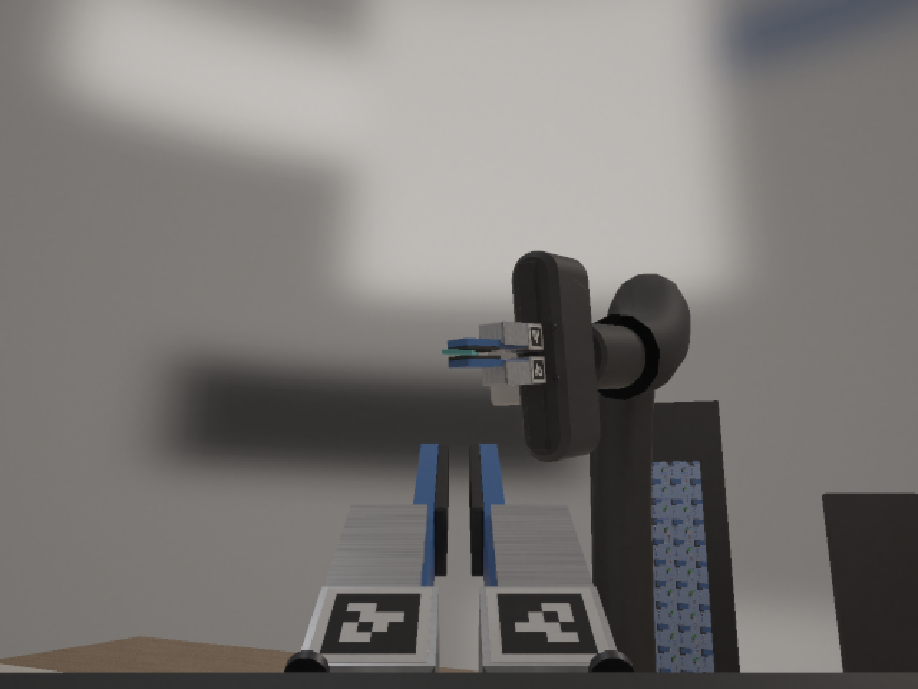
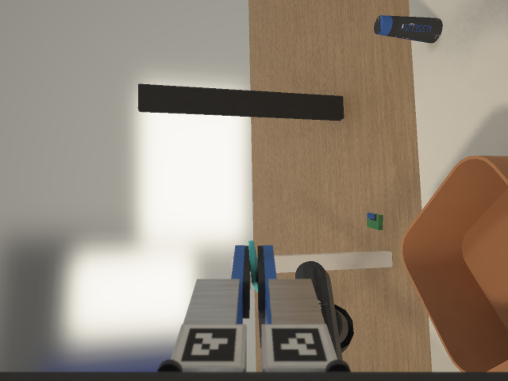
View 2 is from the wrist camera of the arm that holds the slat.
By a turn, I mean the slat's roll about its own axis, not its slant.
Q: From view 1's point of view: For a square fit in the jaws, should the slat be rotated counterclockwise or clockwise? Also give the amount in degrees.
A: 4 degrees counterclockwise
